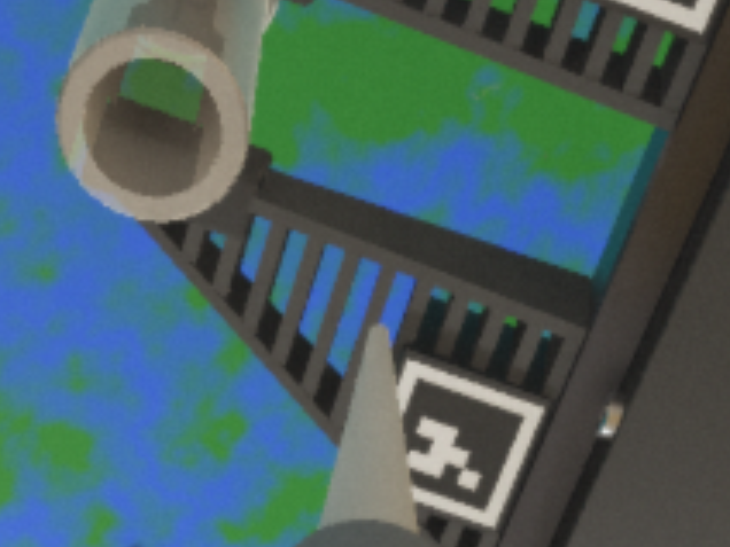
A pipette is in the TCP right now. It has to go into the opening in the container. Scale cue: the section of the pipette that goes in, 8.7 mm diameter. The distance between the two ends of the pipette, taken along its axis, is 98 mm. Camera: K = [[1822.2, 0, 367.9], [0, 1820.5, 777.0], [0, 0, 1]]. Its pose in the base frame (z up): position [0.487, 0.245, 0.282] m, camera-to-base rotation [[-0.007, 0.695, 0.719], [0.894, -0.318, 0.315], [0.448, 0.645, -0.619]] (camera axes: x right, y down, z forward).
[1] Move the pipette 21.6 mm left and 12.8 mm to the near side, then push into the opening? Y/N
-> No. Swing the pipette's back end 2° right, pivoting on its tip. Then make that move, and guide it straight in.

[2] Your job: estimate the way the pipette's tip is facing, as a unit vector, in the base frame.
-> [0.14, 0.47, -0.87]

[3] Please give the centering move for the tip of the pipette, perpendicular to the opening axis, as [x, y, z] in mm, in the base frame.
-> [-15.1, -17.0, -10.6]

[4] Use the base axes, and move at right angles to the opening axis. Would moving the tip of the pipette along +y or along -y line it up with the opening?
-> -y

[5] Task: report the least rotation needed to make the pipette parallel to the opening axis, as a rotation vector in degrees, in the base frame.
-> [-2, 1, 0]

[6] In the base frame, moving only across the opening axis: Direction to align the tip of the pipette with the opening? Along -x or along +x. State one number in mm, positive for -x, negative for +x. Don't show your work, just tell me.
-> 15.1
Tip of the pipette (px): (379, 333)
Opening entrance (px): (152, 129)
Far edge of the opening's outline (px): (149, 196)
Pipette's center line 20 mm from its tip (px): (373, 437)
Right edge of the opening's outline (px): (221, 137)
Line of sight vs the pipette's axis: 24°
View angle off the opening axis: 20°
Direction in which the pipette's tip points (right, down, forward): [0.03, -0.61, 0.79]
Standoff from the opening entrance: 8.5 mm
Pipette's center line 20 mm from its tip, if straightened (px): (382, 439)
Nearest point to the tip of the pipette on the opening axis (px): (143, 164)
